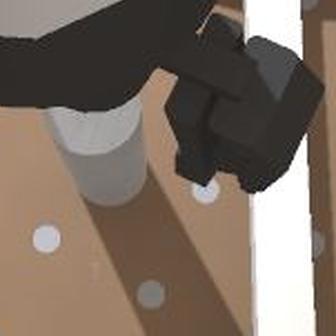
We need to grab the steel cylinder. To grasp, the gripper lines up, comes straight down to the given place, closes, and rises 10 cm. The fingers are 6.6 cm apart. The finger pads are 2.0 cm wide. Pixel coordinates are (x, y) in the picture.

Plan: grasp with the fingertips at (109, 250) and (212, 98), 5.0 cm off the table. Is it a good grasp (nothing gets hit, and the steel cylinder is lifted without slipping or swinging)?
No.
